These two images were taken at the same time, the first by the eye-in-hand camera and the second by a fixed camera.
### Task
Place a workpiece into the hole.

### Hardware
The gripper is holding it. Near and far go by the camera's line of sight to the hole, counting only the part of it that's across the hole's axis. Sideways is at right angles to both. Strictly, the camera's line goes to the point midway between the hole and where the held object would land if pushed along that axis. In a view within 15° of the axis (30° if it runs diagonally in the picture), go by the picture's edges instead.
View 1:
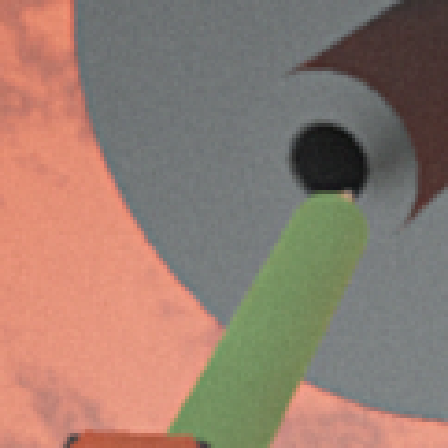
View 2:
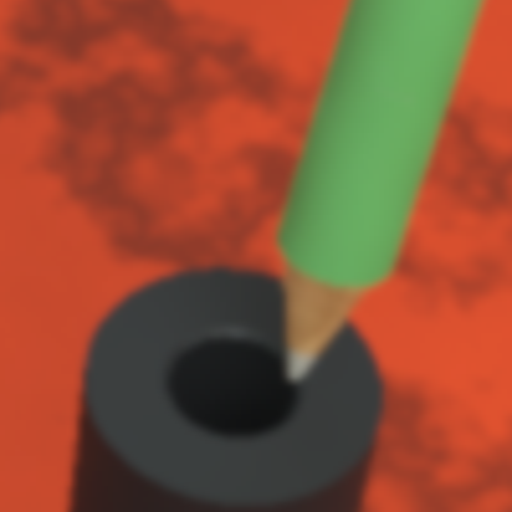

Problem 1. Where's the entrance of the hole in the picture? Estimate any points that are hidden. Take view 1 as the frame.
[328, 163]
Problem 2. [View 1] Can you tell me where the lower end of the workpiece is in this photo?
[348, 196]
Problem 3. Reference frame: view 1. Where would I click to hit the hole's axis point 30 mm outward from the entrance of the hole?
[210, 254]
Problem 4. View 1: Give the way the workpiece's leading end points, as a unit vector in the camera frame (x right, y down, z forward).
[0.17, -0.34, 0.92]
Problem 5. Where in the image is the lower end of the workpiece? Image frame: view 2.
[293, 375]
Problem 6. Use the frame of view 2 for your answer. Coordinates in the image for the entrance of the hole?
[233, 382]
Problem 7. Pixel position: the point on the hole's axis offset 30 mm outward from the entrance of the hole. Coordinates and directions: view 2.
[276, 117]
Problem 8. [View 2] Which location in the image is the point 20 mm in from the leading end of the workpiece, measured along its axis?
[361, 168]
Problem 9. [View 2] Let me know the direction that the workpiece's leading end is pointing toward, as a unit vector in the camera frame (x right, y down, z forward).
[-0.19, 0.82, 0.53]
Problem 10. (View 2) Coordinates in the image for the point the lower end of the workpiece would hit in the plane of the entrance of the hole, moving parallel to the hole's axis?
[292, 385]
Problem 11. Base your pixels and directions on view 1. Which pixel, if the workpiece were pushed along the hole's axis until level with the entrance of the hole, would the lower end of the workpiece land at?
[352, 192]
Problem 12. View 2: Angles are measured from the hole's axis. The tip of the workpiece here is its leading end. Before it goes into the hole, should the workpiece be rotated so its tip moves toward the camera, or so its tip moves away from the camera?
It should be rotated so its tip moves away from the camera.
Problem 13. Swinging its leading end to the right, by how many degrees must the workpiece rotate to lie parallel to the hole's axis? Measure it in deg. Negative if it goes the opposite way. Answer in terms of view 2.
6
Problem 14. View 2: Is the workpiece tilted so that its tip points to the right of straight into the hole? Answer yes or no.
no
